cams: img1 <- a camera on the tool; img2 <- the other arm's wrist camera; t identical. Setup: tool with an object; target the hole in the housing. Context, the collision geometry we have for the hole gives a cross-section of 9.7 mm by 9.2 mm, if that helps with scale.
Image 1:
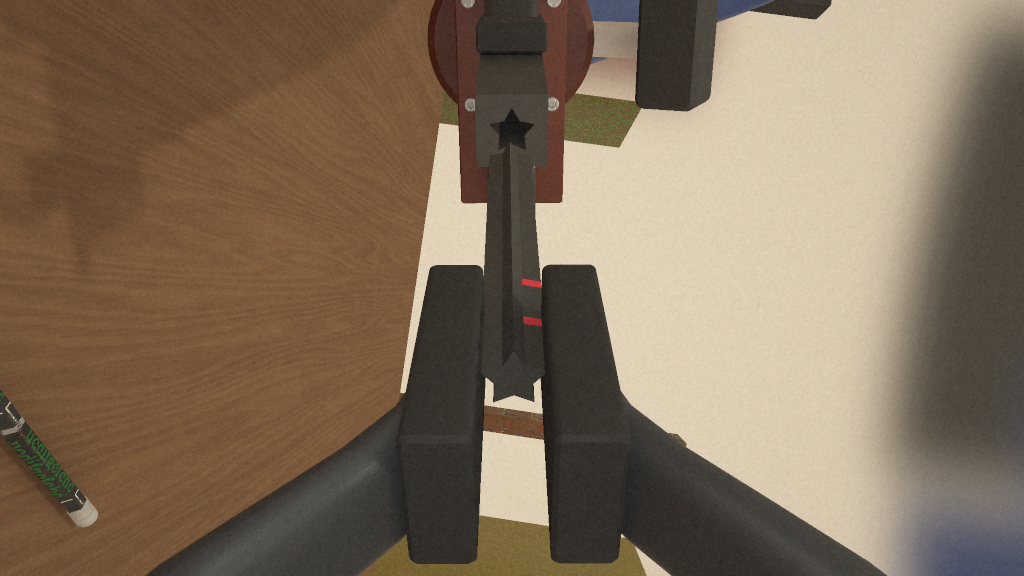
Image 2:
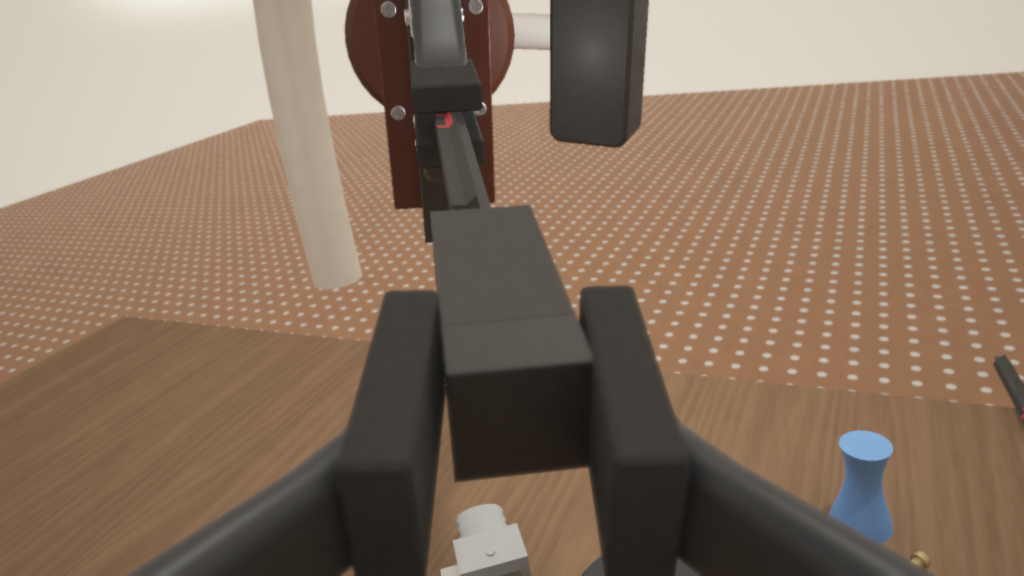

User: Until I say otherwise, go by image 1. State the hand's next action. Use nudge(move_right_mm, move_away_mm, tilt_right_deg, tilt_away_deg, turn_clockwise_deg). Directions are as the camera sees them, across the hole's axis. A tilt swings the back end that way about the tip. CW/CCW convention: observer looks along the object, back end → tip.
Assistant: nudge(0.5, -0.5, 0, 0, 0)
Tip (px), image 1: (509, 161)
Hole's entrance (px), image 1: (511, 131)
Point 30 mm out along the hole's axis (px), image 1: (512, 188)
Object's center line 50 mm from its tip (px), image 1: (512, 301)
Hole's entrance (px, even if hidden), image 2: (482, 251)
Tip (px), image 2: (470, 215)
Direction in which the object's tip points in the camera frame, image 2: [0.14, 0.49, -0.86]
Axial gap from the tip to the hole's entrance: 15.9 mm
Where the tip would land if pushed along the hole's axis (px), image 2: (479, 254)
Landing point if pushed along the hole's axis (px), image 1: (509, 134)

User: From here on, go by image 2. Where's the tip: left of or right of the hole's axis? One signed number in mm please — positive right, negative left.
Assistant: -0.6

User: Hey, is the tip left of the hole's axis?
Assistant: Yes

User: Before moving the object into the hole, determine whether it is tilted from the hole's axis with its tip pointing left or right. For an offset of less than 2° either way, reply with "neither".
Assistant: neither
